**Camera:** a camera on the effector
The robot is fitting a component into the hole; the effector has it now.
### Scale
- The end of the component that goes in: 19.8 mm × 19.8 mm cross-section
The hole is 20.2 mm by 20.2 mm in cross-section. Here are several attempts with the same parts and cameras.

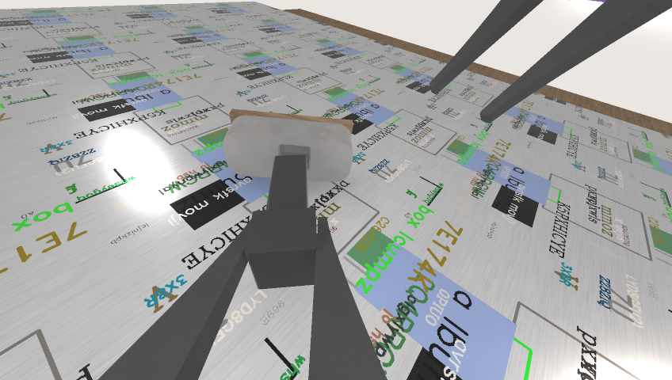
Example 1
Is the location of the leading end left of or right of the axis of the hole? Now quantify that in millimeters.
Left, 0.9 mm
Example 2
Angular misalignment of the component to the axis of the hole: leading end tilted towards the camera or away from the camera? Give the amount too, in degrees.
Away, 5.3°
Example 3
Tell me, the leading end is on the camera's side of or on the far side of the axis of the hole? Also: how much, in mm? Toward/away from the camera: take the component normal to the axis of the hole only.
Camera's side, 1.8 mm
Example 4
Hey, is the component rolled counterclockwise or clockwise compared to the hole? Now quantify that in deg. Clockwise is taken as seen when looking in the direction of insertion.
Counterclockwise, 5.6°
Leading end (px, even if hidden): (291, 167)
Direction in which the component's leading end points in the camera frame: [-0.10, -0.63, 0.77]

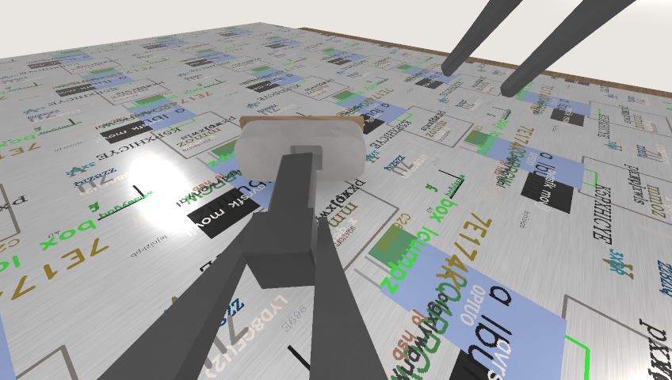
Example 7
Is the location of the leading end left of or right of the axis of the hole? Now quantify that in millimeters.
Left, 3.8 mm
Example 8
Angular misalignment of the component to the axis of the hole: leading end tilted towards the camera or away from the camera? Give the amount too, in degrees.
Away, 0.4°
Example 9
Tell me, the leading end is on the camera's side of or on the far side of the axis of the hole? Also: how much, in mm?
Camera's side, 0.2 mm
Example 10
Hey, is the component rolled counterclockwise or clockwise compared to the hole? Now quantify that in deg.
Counterclockwise, 6.8°
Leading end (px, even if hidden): (300, 165)
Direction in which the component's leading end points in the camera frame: [-0.01, -0.65, 0.76]

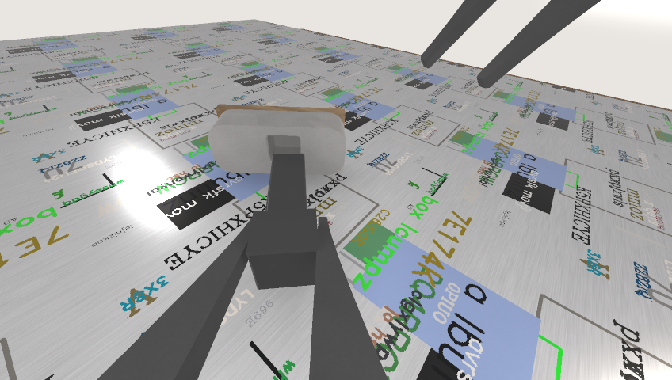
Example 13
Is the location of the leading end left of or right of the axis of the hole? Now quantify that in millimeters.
Right, 5.3 mm
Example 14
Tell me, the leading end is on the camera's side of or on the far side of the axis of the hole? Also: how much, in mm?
Far side, 5.3 mm
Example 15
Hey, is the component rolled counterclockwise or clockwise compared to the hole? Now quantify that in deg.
Counterclockwise, 0.3°
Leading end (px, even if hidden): (289, 165)
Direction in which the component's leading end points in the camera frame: [-0.12, -0.65, 0.75]

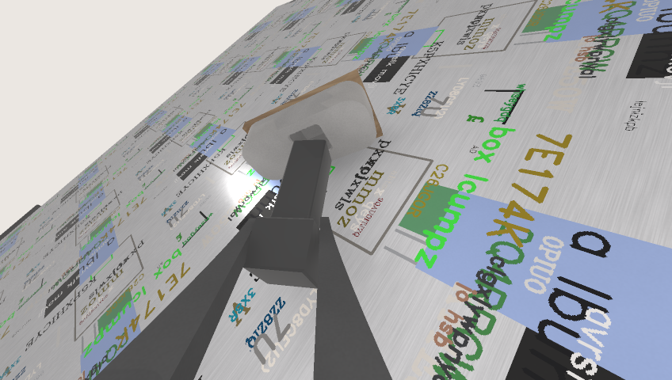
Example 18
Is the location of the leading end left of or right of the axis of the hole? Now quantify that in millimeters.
Right, 2.0 mm
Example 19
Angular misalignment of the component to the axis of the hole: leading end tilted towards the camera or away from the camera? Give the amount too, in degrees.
Towards, 8.6°
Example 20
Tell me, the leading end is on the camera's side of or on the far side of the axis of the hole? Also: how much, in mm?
Camera's side, 0.4 mm
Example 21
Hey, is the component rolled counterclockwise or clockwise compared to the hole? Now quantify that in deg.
Clockwise, 15.9°
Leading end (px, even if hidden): (313, 150)
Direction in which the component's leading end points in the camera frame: [0.13, -0.83, 0.55]

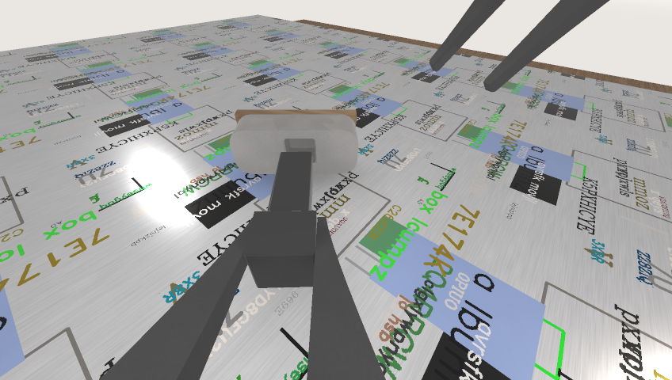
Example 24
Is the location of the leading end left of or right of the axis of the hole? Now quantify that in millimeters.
Left, 1.0 mm
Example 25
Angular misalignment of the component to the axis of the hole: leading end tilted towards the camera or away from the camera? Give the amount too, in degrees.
0.0°
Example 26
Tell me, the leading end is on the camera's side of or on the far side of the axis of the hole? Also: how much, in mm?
Camera's side, 1.6 mm
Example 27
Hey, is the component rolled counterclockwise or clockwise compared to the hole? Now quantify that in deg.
0.0°
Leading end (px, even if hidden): (297, 163)
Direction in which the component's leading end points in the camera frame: [-0.03, -0.68, 0.73]

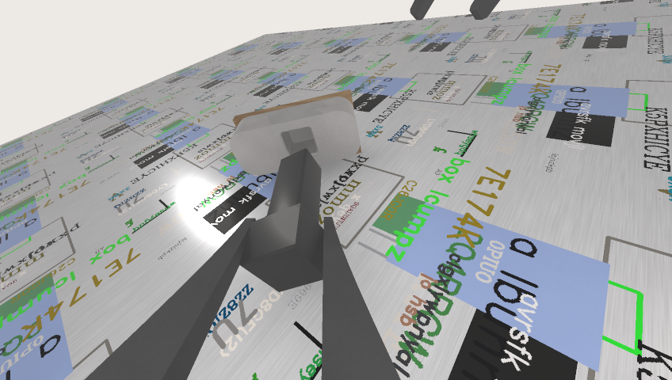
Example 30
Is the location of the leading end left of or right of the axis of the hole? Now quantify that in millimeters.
Right, 2.9 mm
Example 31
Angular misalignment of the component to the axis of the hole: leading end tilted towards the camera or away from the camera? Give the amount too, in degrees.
Towards, 0.7°
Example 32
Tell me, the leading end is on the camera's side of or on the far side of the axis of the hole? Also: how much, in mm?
Far side, 5.6 mm
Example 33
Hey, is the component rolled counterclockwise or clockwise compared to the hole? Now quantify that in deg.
Counterclockwise, 15.4°
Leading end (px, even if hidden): (301, 164)
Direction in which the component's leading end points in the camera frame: [-0.01, -0.67, 0.74]

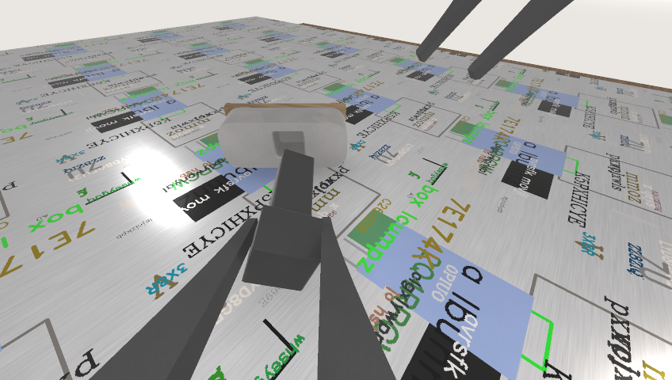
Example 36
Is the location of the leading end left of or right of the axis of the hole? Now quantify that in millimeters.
Right, 6.1 mm
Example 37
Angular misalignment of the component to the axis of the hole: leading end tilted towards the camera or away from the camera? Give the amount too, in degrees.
0.0°
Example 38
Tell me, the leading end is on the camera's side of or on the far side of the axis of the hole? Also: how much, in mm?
Far side, 1.6 mm
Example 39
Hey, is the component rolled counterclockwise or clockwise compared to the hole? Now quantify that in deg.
Clockwise, 21.6°
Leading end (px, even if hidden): (295, 164)
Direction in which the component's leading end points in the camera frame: [-0.03, -0.67, 0.74]

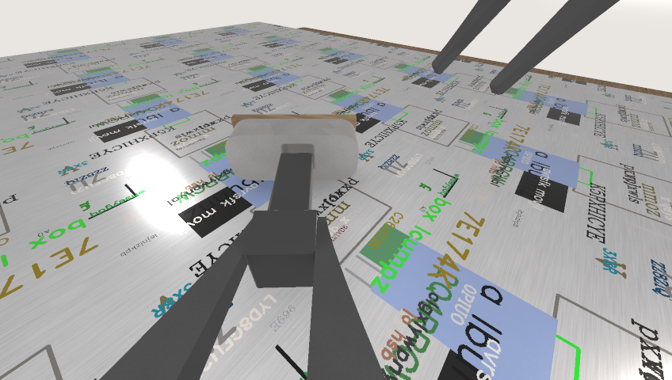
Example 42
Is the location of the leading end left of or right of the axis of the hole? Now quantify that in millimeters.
0.0 mm
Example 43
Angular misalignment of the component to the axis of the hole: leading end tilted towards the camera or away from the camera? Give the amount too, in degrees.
0.0°
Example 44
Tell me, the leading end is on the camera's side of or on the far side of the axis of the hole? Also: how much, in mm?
0.0 mm
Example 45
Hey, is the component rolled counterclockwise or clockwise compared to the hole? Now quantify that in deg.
0.0°
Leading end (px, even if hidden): (297, 165)
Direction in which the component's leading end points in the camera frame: [-0.03, -0.66, 0.75]
